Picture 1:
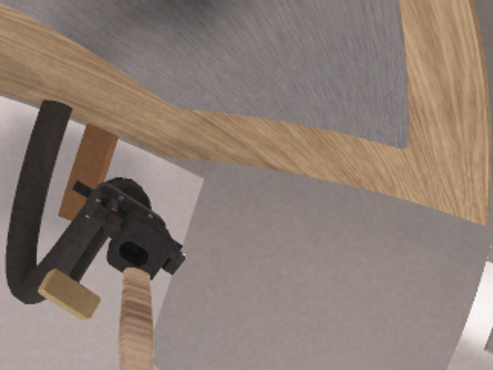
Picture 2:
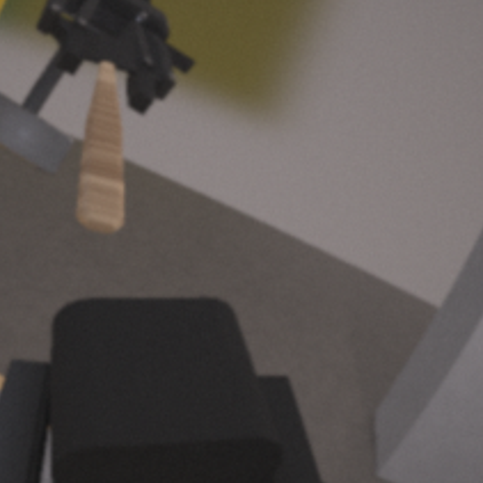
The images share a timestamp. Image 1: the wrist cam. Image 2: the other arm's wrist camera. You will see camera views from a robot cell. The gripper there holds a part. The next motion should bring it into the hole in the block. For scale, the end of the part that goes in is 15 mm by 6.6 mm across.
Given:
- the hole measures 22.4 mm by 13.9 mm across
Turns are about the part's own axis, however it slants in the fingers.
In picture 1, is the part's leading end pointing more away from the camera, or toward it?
away
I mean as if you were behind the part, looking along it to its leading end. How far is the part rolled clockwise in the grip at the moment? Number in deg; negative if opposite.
15
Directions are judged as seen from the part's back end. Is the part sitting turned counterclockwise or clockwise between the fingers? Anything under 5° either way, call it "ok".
clockwise
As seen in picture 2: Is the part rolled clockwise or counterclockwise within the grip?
counterclockwise
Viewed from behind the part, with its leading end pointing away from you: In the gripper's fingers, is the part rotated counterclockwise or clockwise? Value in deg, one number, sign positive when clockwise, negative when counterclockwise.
15
